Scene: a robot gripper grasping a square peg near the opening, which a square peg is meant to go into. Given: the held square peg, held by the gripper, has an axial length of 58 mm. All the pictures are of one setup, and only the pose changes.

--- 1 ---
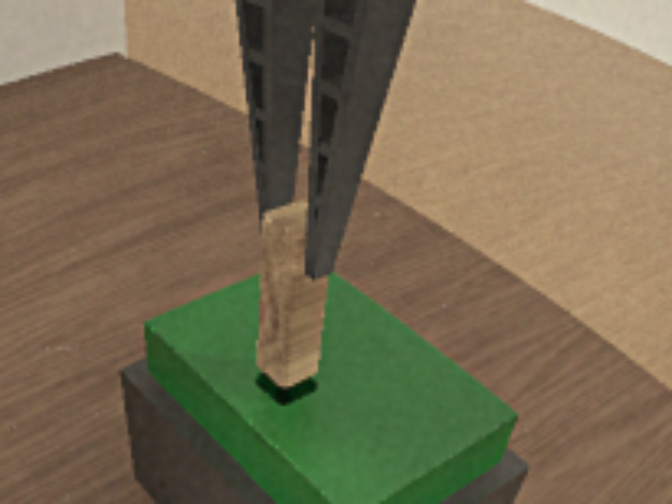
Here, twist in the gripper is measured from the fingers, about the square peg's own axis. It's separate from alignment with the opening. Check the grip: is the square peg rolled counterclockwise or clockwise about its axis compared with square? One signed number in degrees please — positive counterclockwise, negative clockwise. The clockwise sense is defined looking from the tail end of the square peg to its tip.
0
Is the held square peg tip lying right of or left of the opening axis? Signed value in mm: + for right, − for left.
0

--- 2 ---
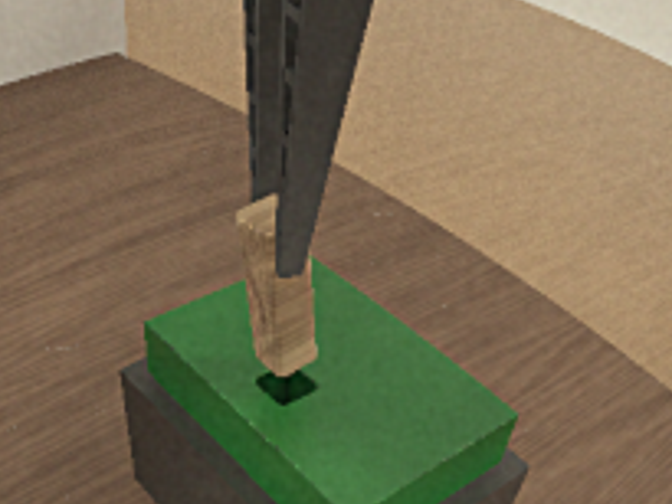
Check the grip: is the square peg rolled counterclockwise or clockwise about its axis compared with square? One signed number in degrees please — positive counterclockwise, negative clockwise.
+18
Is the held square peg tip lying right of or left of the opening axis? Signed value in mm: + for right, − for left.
-1

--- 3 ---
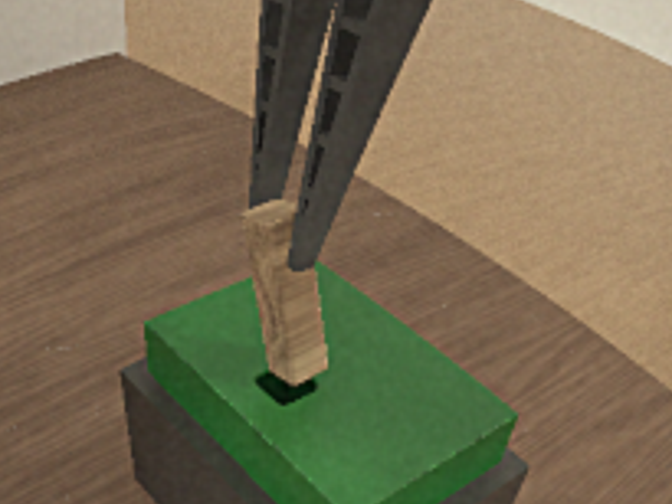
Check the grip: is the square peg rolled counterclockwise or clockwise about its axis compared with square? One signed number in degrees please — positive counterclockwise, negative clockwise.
+4
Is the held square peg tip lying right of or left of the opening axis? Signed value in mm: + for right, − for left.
+4

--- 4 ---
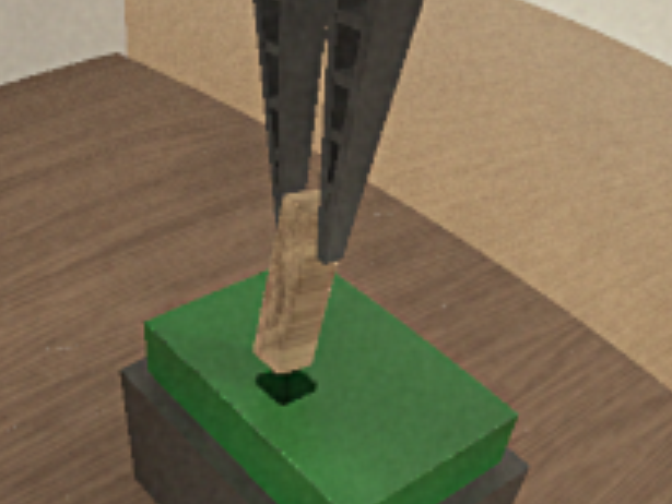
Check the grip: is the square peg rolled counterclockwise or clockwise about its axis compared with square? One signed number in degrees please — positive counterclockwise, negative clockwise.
0
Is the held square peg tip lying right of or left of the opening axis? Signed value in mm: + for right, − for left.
-2

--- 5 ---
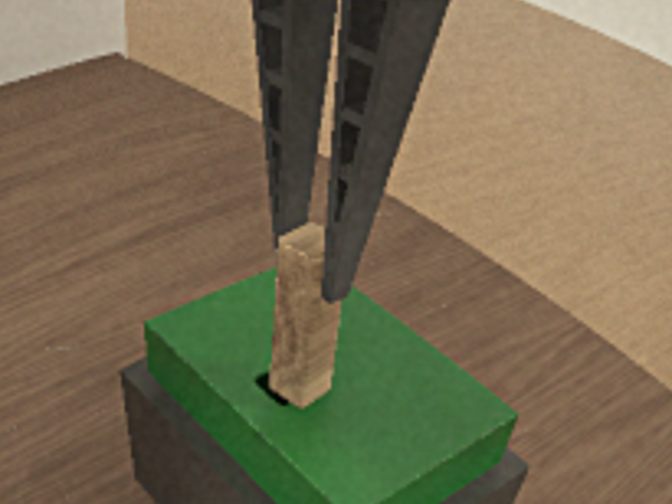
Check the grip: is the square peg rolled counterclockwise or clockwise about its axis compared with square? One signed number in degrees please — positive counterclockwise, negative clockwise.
+8
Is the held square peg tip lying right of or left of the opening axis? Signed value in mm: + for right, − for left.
+5

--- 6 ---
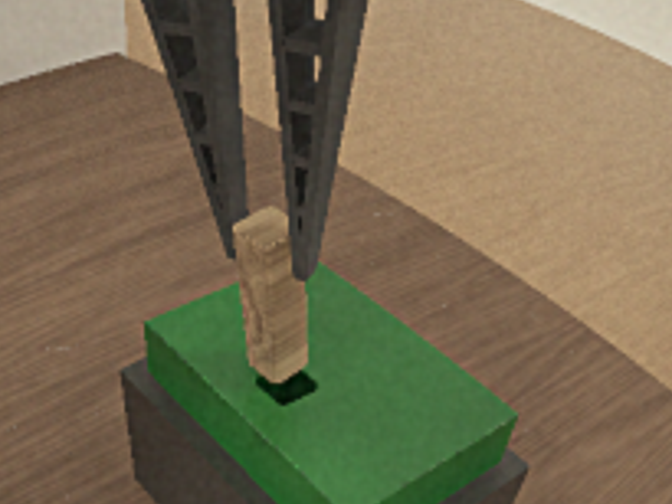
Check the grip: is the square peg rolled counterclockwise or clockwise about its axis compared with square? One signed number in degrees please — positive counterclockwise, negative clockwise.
-19
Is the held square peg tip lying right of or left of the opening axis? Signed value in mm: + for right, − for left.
-3

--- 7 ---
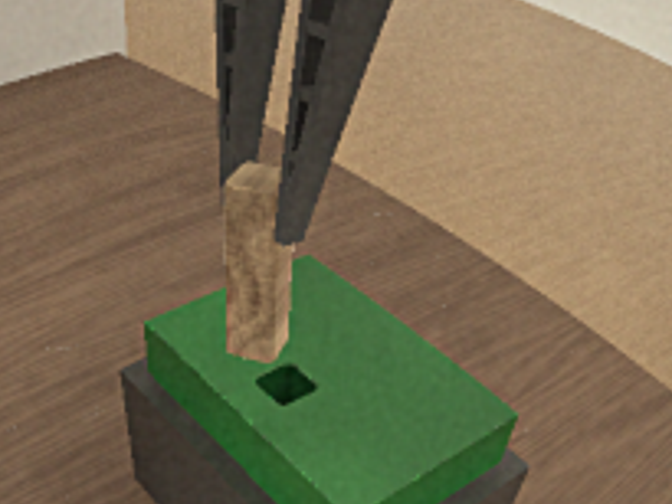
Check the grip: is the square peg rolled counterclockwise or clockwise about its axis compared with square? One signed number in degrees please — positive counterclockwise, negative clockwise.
+31
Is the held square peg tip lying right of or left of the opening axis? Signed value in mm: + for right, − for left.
-10

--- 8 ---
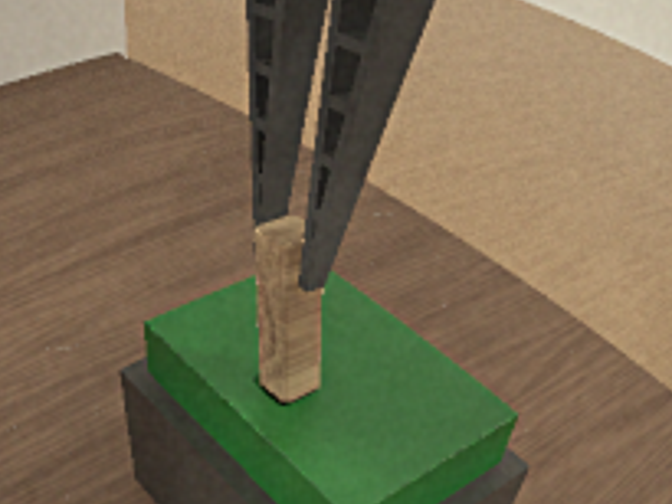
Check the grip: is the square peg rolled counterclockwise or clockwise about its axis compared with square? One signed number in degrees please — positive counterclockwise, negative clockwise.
-2
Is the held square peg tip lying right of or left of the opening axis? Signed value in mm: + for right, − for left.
+1
